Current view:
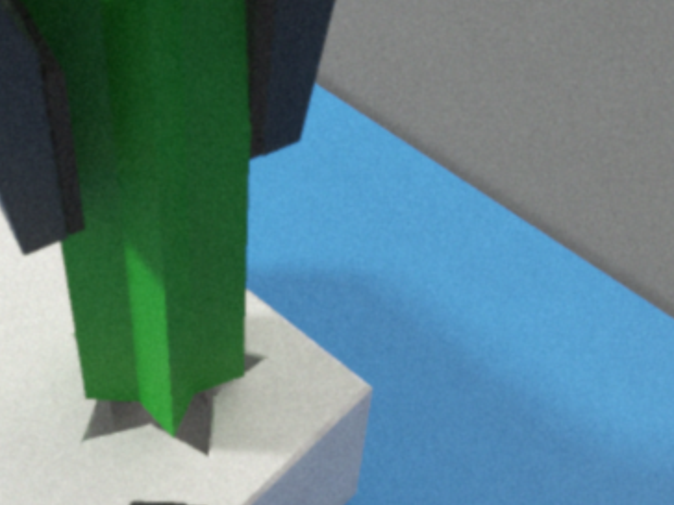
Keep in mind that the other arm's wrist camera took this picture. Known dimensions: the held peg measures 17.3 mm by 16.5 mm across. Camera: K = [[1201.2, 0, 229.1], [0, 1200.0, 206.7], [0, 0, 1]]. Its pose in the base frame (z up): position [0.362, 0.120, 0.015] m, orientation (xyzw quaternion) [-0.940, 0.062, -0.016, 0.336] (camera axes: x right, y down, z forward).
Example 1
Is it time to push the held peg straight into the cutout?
No. Roll the held peg 18 degrees anticlockwise, as seen from its upper end. Then push it straight in.
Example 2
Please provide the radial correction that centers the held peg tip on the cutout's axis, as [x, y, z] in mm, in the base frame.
[0.0, 0.0, 0.0]
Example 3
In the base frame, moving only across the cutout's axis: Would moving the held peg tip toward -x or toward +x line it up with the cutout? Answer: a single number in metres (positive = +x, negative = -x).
0.000
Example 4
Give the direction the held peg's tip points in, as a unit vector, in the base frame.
[-0.02, -0.02, -1.00]
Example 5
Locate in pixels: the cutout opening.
[162, 373]
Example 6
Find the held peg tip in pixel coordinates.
[161, 366]
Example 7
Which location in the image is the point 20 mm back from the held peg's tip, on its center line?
[154, 253]
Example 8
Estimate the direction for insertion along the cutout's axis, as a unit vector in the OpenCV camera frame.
[0.01, 0.63, 0.77]
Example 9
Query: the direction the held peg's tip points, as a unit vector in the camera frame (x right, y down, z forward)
[0.00, 0.65, 0.76]
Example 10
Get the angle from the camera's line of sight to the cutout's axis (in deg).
32
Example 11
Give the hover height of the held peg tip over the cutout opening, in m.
0.001
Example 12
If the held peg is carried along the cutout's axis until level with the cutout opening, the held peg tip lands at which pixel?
[162, 373]
